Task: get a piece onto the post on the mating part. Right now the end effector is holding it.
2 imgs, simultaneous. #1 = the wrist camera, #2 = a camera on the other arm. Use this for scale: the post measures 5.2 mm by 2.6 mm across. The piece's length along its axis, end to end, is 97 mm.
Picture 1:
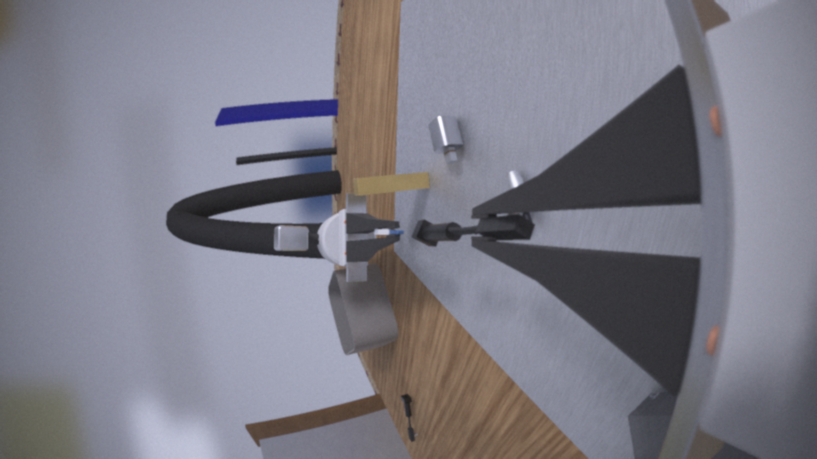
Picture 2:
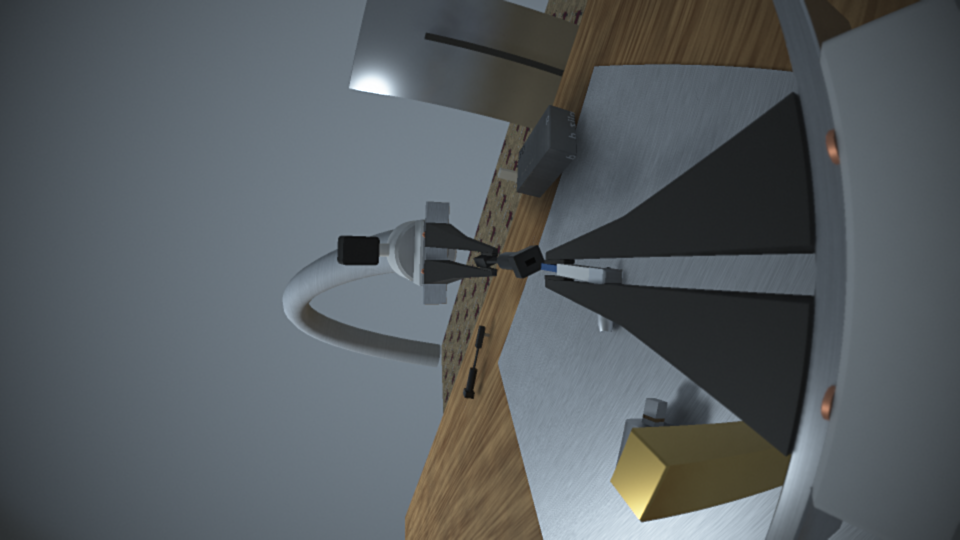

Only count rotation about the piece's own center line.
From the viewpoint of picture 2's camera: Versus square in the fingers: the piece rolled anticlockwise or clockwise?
anticlockwise
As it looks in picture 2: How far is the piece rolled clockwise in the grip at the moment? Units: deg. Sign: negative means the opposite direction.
-25
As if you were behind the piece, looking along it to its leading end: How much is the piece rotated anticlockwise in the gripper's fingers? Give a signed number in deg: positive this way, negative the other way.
-25
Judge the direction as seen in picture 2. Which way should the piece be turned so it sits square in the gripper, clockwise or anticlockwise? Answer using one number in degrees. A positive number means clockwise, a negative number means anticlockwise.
25
